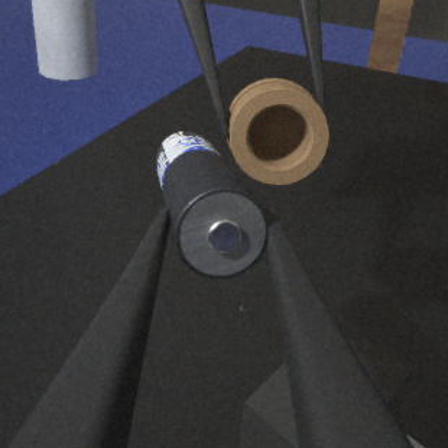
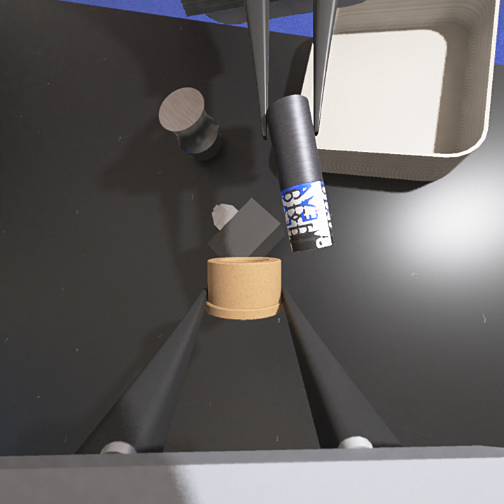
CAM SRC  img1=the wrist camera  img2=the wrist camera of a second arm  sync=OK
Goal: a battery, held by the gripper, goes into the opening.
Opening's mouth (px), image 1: (279, 137)
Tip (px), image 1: (185, 160)
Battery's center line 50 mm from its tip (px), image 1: (208, 205)
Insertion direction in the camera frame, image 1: [-0.02, -0.21, 0.98]
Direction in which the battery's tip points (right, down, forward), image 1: [-0.20, -0.20, 0.96]
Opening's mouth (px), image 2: (244, 259)
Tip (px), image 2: (312, 248)
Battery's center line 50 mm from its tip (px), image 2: (294, 148)
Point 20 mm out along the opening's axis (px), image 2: (244, 219)
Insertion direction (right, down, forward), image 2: [0.01, 1.00, 0.06]
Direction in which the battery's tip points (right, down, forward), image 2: [0.19, 0.98, 0.03]
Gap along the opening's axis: 5.5 mm
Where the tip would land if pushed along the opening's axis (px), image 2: (312, 259)
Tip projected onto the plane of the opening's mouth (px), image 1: (187, 156)
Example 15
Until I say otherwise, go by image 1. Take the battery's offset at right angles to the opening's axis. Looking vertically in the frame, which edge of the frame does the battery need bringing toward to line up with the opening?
The top edge
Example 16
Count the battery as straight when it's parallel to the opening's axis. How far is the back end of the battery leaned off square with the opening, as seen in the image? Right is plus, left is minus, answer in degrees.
11°
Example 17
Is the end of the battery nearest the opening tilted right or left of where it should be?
left
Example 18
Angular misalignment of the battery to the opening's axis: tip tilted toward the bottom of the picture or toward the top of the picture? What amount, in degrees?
0°
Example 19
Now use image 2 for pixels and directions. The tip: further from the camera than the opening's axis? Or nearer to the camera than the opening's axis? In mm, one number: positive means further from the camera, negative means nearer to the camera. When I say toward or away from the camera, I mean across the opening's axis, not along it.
4.9
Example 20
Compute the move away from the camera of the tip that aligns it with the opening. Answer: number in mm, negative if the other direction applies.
-4.9
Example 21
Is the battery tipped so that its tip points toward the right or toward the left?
Its tip points toward the right.
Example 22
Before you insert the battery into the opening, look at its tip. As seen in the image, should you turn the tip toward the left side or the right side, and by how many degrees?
The left side, 11 degrees
